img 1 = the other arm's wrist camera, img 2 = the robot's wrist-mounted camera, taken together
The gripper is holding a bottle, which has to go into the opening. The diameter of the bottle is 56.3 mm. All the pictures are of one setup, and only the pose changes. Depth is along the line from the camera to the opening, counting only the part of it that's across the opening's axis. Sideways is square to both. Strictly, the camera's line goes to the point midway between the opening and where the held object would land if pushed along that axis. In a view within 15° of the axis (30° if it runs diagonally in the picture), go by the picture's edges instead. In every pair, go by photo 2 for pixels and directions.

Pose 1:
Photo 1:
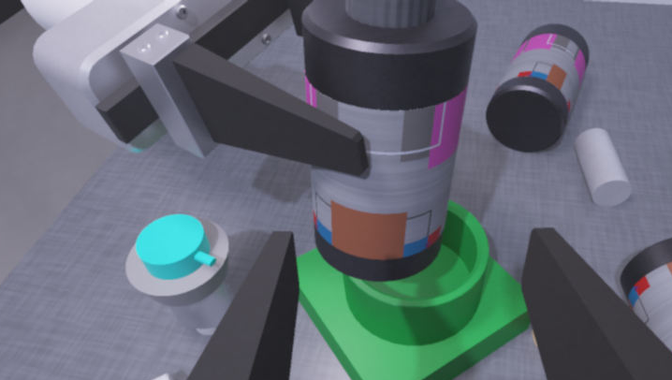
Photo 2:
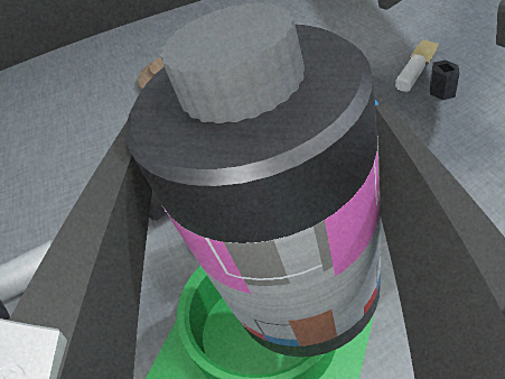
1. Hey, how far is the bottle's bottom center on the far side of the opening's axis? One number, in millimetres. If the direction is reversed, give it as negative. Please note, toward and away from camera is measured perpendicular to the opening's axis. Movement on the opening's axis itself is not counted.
-6.4
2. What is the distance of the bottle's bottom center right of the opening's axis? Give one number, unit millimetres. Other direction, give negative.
21.0
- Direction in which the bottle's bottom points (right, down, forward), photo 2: [0.27, 0.78, 0.56]
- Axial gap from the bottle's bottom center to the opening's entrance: 21.6 mm

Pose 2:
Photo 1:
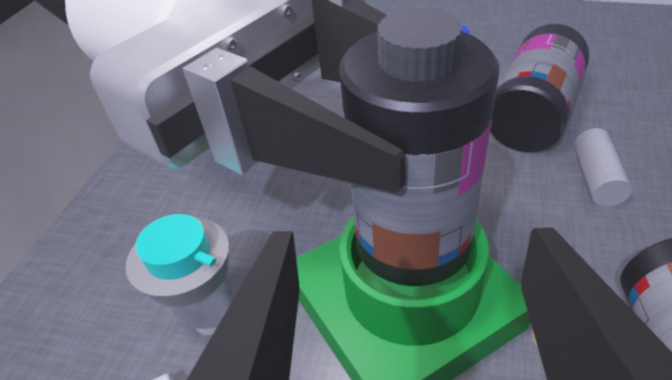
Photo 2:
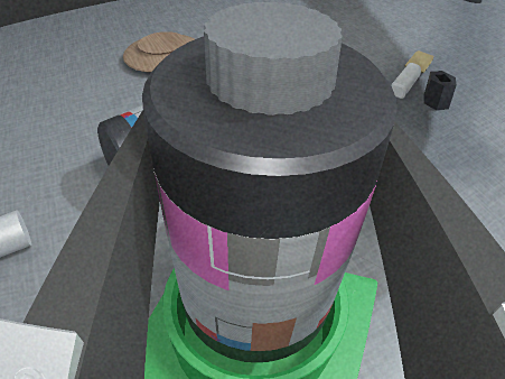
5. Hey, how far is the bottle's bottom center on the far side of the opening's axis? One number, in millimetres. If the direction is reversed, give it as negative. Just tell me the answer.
0.0
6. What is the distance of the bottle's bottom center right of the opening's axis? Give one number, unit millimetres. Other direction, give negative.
0.0
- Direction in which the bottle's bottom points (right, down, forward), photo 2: [0.01, 0.82, 0.57]
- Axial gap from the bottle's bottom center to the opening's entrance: 1.5 mm

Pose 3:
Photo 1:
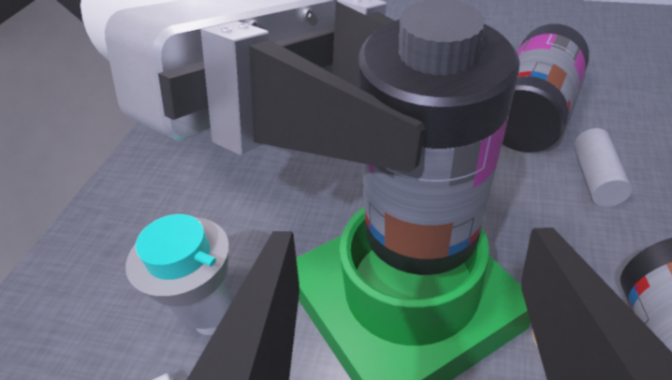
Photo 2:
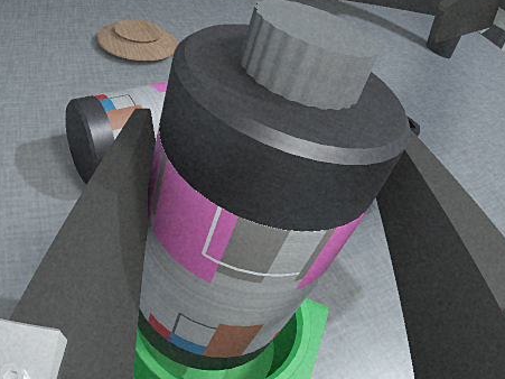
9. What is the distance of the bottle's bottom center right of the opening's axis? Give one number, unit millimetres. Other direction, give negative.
-6.7
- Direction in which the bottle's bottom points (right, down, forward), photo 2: [-0.26, 0.83, 0.50]
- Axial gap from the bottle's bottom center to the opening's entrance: 3.7 mm

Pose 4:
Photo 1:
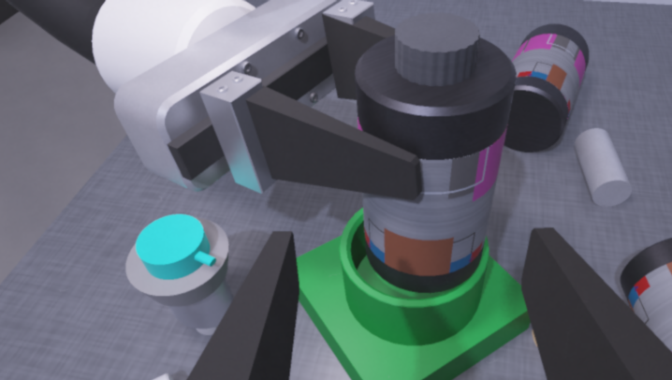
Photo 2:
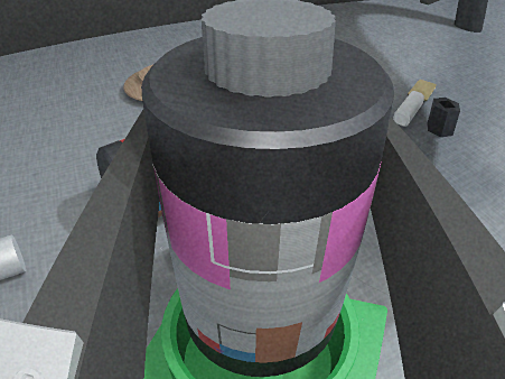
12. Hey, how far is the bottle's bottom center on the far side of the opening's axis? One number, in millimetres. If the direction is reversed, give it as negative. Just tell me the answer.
5.8
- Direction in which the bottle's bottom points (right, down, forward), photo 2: [0.03, 0.87, 0.49]
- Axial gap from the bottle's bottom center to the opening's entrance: 0.6 mm
